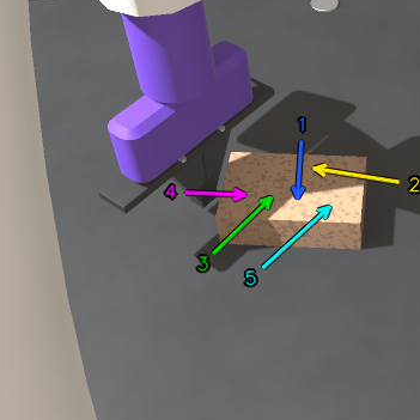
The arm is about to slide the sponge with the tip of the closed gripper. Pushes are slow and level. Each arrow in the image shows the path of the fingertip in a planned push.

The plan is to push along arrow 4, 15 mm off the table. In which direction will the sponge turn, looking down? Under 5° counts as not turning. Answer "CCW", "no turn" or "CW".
no turn

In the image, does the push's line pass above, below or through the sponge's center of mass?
Through it

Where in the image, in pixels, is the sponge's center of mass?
[294, 199]

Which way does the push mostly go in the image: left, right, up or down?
right

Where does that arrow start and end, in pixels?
From [186, 192] to [244, 194]
